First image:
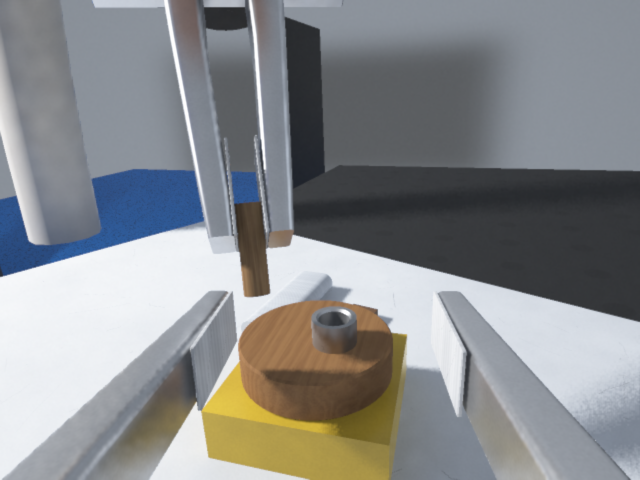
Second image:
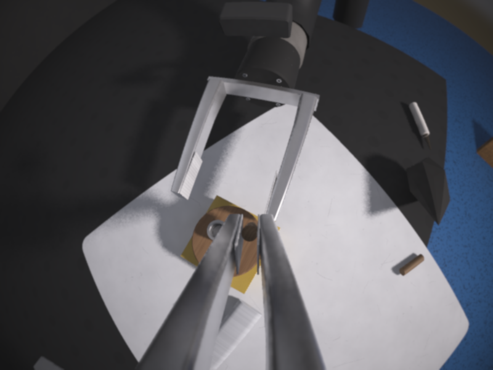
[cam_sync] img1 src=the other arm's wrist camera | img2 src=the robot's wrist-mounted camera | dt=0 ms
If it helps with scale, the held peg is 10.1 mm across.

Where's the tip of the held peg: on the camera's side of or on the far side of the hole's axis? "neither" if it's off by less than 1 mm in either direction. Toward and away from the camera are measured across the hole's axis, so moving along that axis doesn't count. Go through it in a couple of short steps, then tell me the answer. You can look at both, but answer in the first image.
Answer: The first image: leading end at [257, 294], hole at [333, 317]
The second image: leading end at [251, 228], hole at [217, 230]
Let g be the gap along the axis, d the offset away from the first image's camera, and s the offset to the right in the first image
s ≈ -29.0 mm
In the first image it looks 9.1 mm out along the axis: 0.87 g + 0.49 d + 0.05 s = 9.1
In the second image it looks -18.7 mm across the axis (down is positive): 0.83 d + 0.55 s = -18.7
Solving: g = 14.0 mm, d = -3.3 mm
Answer: Camera's side
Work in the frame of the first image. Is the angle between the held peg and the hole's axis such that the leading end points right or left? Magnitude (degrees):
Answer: 2° right
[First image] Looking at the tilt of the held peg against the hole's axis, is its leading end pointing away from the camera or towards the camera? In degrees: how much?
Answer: 15° towards
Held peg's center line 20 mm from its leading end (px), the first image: [251, 241]
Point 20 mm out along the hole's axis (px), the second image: [212, 225]
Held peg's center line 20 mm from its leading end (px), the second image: [250, 231]
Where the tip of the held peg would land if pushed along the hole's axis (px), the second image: [252, 231]
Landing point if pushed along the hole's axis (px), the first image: [260, 326]
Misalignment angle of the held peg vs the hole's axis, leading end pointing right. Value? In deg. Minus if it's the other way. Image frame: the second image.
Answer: 0
